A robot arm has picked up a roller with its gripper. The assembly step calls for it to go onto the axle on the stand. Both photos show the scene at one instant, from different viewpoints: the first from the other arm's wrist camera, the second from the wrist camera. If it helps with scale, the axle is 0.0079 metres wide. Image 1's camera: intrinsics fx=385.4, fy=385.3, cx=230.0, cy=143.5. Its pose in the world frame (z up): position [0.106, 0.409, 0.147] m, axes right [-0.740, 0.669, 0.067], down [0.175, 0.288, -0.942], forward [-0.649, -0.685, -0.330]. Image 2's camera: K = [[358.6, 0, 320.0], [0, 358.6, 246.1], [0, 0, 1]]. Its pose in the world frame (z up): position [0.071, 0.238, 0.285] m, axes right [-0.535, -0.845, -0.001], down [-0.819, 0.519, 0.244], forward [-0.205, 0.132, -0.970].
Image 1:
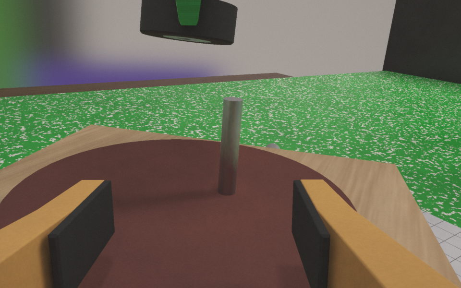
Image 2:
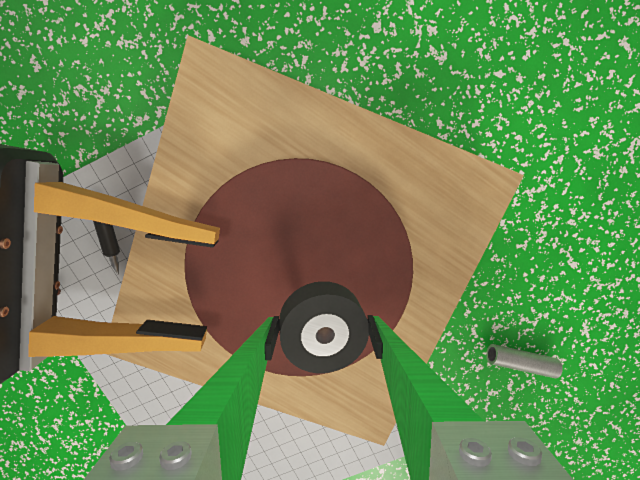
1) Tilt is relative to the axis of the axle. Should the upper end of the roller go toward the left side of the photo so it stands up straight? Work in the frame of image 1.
Yes
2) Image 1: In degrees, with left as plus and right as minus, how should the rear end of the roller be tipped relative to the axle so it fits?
+3°
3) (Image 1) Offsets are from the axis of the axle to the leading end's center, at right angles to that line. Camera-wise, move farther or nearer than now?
Nearer
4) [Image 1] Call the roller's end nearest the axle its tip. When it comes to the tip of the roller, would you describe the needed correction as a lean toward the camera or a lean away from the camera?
Away
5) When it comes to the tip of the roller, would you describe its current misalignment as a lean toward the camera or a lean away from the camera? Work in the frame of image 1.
Toward
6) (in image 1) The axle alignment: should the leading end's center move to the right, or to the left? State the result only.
Right
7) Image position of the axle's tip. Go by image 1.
(233, 99)
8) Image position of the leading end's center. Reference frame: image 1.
(187, 39)
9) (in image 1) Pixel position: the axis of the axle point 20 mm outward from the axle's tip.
(236, 48)
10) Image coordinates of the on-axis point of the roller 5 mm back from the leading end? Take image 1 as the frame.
(188, 26)
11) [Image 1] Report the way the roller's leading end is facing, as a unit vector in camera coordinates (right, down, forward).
[-0.12, 0.97, 0.19]
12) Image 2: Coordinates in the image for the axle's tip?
(296, 332)
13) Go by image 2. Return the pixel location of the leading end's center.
(320, 318)
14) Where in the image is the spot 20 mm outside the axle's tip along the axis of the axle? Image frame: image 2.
(294, 352)
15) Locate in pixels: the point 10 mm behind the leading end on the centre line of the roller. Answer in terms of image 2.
(323, 330)
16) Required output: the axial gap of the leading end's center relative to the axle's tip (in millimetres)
21.4 mm
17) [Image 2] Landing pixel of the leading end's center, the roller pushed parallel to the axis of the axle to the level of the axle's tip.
(320, 300)
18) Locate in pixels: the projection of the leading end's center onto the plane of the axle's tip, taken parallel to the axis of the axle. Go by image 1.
(185, 91)
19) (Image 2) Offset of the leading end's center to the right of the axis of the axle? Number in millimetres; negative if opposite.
11.2
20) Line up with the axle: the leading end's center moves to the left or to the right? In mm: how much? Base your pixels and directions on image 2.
Left, 11.2 mm
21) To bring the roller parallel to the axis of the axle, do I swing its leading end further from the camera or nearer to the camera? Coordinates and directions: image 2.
Further
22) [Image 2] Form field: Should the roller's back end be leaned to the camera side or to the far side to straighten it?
The back end should be leaned 4° to the camera side.
